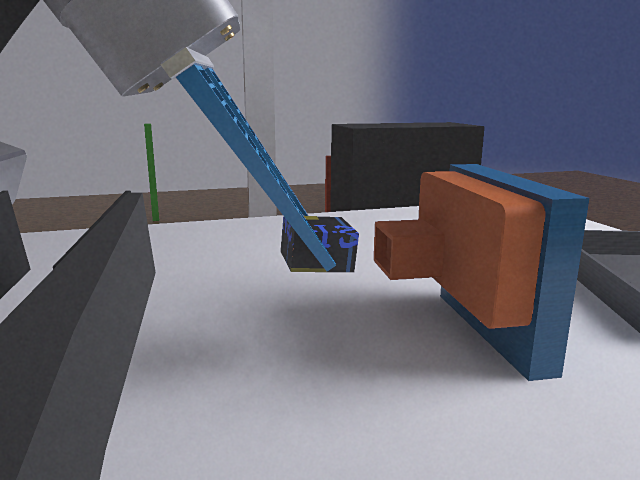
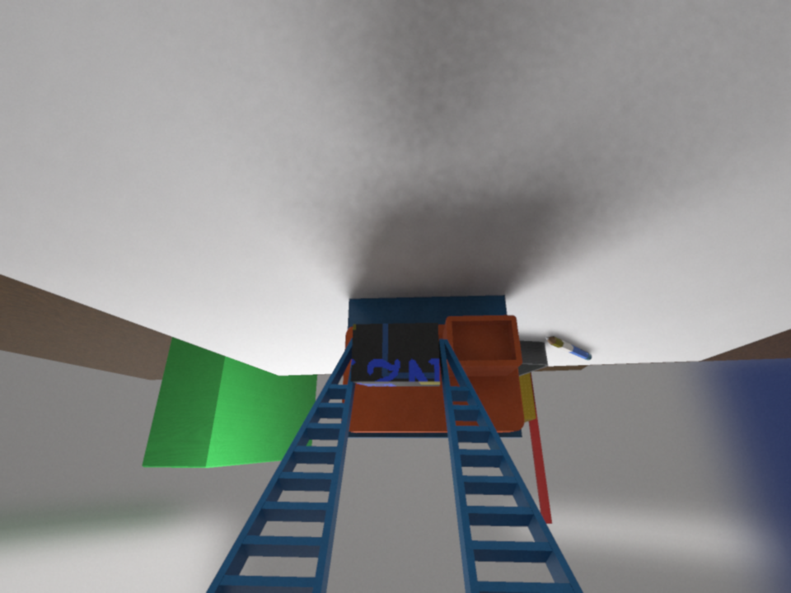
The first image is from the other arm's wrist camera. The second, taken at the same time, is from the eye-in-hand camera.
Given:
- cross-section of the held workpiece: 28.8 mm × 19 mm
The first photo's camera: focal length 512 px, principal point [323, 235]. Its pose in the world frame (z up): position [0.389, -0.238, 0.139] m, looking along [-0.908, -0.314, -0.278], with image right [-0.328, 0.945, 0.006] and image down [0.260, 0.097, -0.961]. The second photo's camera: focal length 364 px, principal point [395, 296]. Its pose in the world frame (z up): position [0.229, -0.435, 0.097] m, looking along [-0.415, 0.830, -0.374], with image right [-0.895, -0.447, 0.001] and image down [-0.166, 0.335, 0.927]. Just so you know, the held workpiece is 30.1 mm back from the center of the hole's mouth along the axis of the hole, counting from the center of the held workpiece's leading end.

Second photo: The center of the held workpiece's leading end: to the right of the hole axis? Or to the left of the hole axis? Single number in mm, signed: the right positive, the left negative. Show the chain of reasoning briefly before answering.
Leading end at [403, 362], hole at [483, 340]
Gap along the axis ≈ 30.1 mm
Pushed straight in, it lands at [405, 374]
Its miss has a component of 79.0 px to the left
Scale that way ≈ 2.06 px/mm
Offset = 79.0 / 2.06 = 38.3 mm
Final answer: -38.3
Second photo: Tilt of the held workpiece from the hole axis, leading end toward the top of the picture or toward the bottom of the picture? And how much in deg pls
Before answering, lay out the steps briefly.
Leading end at [403, 362]
30 mm back along its center line: [394, 351]
If it were straight, that would be at [399, 343]
The difference has a component of 8.3 px toward the bottom of the picture
At about 2.98 px/mm, that's 8.3 / 2.98 = 2.8 mm
Its rear end leans asin(2.8 / 30) = 5° that way, so its leading end points toward the top of the picture
Final answer: 5° up
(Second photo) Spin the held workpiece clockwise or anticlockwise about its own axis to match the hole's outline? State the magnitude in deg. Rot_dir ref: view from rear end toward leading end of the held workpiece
1° anticlockwise
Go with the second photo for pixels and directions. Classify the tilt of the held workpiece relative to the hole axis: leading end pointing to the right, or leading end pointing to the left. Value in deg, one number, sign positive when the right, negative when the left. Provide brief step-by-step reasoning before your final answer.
Leading end at [403, 362]
30 mm back along its center line: [394, 351]
If it were straight, that would be at [399, 343]
The difference has a component of 5.1 px to the left
At about 3.03 px/mm, that's 5.1 / 3.03 = 1.7 mm
Its rear end leans asin(1.7 / 30) = 3° that way, so its leading end points to the right
Final answer: 3
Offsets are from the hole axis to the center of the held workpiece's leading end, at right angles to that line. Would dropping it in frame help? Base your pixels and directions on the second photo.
No
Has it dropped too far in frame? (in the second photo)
Yes
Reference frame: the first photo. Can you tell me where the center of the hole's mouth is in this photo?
[382, 249]
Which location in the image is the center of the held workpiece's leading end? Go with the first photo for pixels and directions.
[347, 243]
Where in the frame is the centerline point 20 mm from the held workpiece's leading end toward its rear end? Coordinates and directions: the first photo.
[307, 242]
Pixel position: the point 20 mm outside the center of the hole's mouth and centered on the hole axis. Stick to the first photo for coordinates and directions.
[348, 251]
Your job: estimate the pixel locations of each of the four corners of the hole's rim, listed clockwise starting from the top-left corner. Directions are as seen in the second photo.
[451, 321], [511, 320], [516, 359], [454, 360]
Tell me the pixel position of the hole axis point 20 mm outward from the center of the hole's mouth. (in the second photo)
[490, 328]
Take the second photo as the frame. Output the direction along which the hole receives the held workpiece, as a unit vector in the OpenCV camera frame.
[0.06, 0.37, 0.93]
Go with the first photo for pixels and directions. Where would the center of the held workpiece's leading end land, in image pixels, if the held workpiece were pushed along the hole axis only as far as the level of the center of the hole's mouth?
[406, 240]
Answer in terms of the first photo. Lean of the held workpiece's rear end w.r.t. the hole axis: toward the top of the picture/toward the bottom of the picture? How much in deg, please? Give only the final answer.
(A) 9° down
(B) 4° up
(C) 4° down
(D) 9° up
B
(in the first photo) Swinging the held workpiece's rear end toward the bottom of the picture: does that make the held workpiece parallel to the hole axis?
Yes
